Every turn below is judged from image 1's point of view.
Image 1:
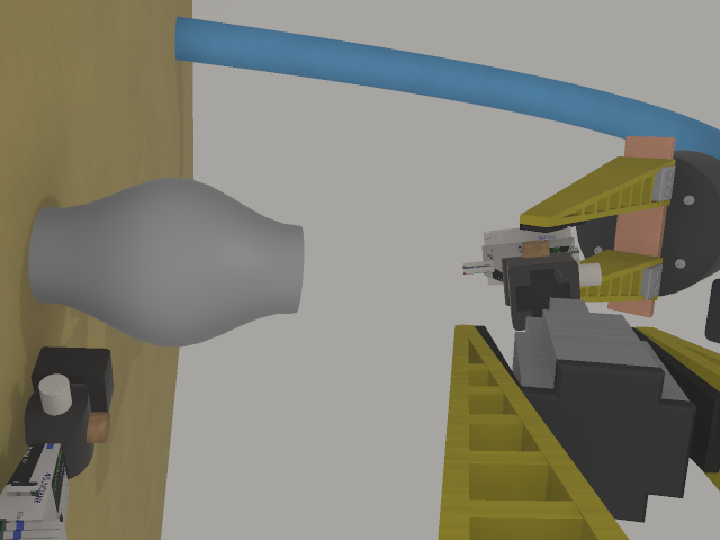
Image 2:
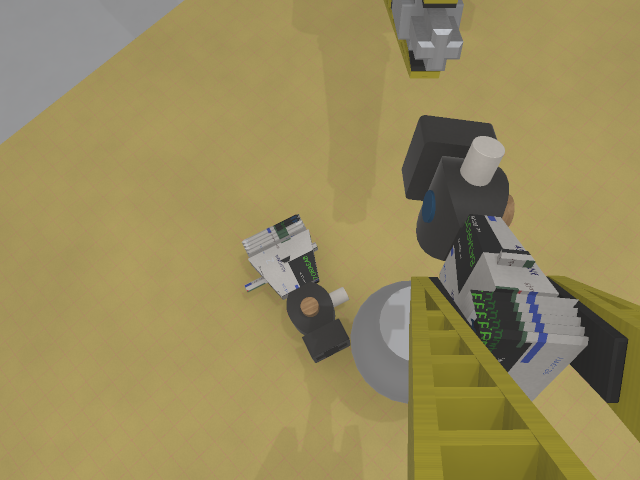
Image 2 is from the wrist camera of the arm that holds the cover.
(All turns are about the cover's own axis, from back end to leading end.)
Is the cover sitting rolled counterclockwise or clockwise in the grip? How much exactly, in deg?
Counterclockwise, 8°
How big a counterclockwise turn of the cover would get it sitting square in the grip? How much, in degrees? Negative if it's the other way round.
-8
